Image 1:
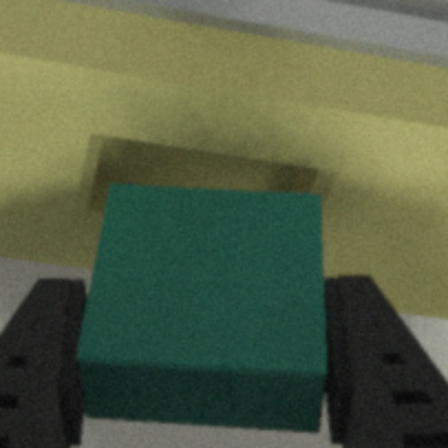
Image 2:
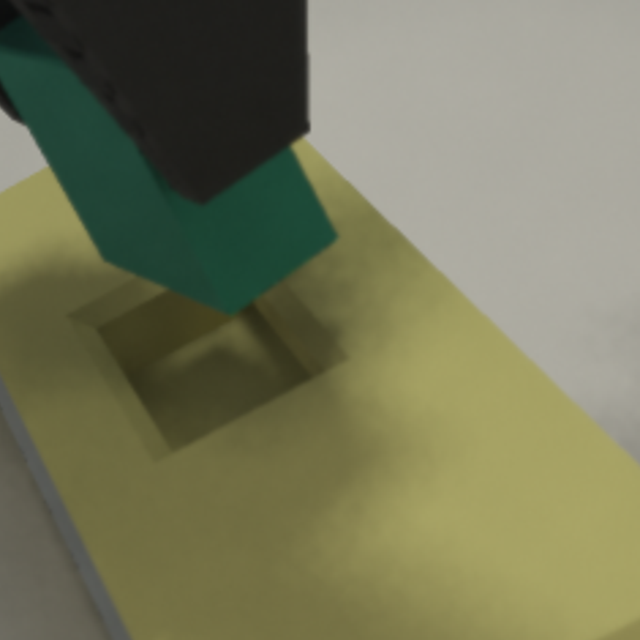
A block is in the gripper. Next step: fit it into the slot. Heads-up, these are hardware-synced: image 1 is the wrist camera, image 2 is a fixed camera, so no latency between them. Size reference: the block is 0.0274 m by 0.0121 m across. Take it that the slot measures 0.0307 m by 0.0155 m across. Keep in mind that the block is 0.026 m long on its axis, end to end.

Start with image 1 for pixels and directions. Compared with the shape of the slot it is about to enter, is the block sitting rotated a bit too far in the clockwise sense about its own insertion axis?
No
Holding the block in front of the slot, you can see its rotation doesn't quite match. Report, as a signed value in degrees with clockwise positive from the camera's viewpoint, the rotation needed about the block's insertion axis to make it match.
+13 degrees
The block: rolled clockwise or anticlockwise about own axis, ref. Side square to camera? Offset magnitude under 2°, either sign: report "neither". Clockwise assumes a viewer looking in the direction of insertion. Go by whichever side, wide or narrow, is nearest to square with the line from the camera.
Anticlockwise
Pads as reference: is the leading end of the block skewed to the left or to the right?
Right
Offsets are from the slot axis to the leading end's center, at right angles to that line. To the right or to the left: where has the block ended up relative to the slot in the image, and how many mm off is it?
To the right, 2 mm
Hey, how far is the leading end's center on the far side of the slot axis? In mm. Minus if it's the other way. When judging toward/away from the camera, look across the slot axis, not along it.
-5
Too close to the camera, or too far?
Too close.
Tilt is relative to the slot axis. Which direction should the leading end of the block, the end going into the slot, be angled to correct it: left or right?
left
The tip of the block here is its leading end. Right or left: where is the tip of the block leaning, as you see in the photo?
right
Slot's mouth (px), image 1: (201, 200)
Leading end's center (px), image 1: (215, 217)
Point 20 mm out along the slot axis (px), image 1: (201, 322)
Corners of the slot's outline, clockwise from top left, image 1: (103, 145), (320, 179), (290, 250), (85, 220)
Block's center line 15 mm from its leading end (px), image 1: (207, 314)
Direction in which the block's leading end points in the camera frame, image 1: [0.07, -0.60, 0.80]
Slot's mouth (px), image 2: (197, 335)
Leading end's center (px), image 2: (216, 253)
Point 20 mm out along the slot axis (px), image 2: (110, 163)
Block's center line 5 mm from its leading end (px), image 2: (192, 209)
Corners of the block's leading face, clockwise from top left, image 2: (105, 264), (202, 194), (340, 240), (231, 319)
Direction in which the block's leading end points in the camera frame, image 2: [0.52, 0.78, 0.36]
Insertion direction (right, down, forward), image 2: [0.48, 0.76, 0.43]
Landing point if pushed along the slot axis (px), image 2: (245, 313)
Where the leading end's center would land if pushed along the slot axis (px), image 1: (214, 177)
